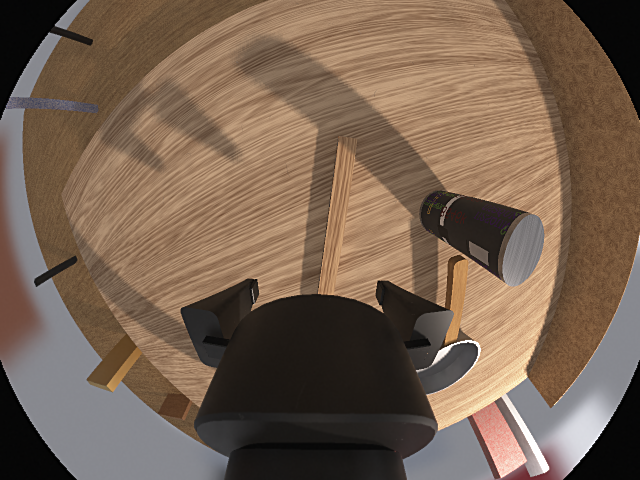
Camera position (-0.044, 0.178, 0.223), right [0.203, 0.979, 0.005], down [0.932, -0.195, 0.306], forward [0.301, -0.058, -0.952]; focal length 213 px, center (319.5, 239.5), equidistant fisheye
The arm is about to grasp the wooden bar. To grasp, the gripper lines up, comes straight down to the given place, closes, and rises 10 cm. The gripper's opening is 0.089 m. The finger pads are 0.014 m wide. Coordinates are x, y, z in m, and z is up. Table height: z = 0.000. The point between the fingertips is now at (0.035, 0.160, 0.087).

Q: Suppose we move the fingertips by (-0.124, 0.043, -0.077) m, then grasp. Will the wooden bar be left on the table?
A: Yes.

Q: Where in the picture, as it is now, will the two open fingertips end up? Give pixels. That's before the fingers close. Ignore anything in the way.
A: (289, 125) and (379, 128)

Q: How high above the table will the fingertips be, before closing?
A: 0.011 m
